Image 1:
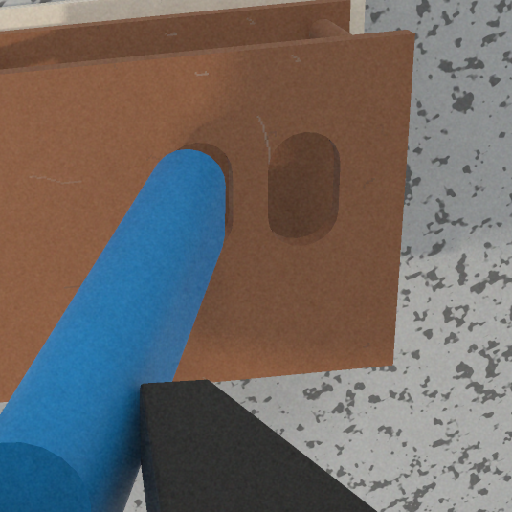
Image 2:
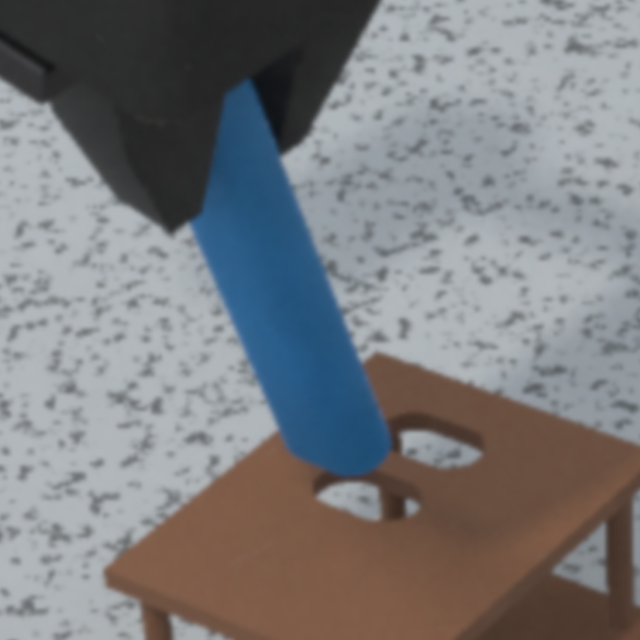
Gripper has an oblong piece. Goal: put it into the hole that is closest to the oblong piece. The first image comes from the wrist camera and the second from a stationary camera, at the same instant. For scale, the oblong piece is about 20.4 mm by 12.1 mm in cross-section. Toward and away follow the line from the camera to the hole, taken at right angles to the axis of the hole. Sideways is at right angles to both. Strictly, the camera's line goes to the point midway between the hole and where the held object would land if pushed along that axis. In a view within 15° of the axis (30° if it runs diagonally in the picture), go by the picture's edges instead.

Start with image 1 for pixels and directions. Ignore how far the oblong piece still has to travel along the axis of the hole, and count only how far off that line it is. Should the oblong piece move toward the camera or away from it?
away
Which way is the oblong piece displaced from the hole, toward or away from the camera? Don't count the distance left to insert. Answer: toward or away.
toward
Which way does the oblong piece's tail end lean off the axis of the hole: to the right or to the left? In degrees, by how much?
17 degrees left
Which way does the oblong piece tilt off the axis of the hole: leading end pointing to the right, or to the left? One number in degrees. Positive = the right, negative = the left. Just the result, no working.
17
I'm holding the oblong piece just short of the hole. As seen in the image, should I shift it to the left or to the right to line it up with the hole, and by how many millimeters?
To the right, 2.1 mm
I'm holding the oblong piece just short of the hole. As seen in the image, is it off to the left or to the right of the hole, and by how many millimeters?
To the left, 2.1 mm
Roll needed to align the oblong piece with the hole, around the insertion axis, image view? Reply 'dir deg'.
ccw 2
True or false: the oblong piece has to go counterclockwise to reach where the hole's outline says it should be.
True.
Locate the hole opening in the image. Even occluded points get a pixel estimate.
[197, 200]
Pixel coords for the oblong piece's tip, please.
[187, 209]
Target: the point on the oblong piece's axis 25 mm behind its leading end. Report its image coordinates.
[158, 269]
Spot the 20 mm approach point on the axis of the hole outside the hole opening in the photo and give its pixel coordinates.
[218, 241]
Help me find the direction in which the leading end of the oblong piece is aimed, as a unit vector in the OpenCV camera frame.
[0.28, -0.45, 0.85]
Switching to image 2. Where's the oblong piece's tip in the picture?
[337, 440]
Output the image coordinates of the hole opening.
[367, 492]
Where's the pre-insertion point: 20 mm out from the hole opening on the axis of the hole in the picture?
[359, 396]
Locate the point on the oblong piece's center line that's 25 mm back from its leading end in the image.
[298, 345]
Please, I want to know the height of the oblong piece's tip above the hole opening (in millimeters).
11.9
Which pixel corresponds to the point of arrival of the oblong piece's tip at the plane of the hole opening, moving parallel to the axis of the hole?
[342, 497]
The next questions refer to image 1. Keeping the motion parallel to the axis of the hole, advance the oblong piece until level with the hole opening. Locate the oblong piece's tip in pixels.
[177, 187]
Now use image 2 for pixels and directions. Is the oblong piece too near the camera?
Yes
